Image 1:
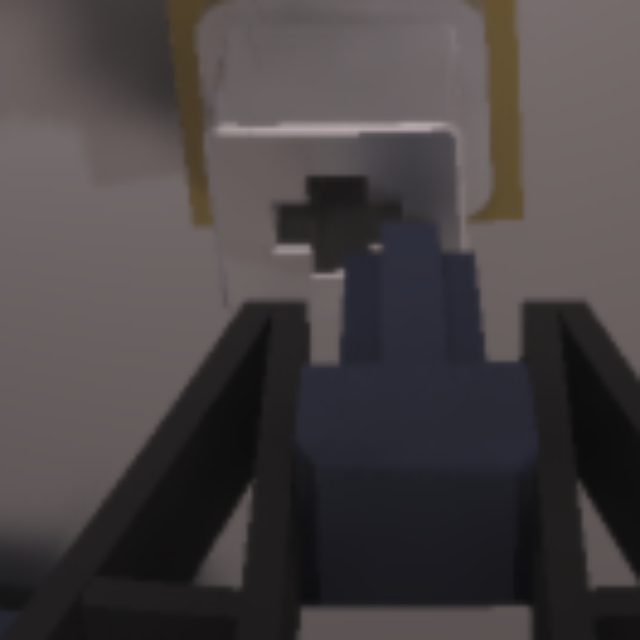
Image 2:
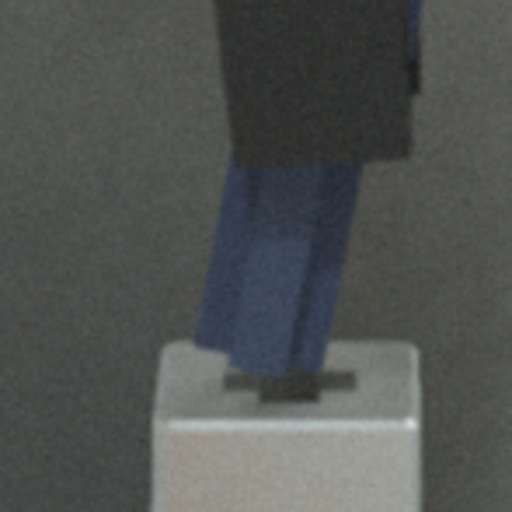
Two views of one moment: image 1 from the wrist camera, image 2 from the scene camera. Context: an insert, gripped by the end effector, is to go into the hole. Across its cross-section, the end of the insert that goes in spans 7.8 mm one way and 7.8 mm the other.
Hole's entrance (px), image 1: (338, 226)
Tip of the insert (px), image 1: (410, 274)
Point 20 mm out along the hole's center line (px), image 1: (325, 432)
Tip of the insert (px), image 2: (259, 350)
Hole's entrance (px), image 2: (288, 380)
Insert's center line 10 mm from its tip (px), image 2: (291, 191)
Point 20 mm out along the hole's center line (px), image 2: (290, 58)
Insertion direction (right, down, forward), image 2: [-0.01, 0.99, 0.12]
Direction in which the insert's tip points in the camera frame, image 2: [-0.20, 0.97, 0.13]
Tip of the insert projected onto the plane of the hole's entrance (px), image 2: (259, 404)
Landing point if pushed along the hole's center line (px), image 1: (410, 244)
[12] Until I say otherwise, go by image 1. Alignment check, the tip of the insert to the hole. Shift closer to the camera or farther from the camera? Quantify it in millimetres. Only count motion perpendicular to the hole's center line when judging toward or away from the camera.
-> Closer, 1.3 mm
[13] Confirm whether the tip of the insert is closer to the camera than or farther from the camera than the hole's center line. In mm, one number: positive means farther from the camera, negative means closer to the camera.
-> +1.3
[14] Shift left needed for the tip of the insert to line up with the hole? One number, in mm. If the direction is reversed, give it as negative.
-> +4.5
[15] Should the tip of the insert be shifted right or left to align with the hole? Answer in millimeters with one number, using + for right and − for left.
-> -4.5
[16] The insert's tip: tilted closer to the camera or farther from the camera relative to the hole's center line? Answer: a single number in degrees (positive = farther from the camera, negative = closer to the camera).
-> +11
